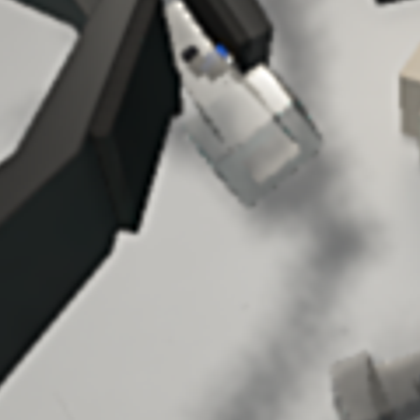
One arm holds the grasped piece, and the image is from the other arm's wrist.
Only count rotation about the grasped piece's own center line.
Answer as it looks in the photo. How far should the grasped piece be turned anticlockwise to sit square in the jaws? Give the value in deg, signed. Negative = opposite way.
-14

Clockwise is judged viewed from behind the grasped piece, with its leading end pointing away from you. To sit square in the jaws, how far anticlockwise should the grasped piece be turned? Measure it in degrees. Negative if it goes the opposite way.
14

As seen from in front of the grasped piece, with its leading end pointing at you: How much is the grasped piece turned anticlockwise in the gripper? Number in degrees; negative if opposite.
14

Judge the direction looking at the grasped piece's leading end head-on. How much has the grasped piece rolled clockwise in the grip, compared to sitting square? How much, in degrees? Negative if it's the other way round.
-14

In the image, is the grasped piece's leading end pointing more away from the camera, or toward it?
toward
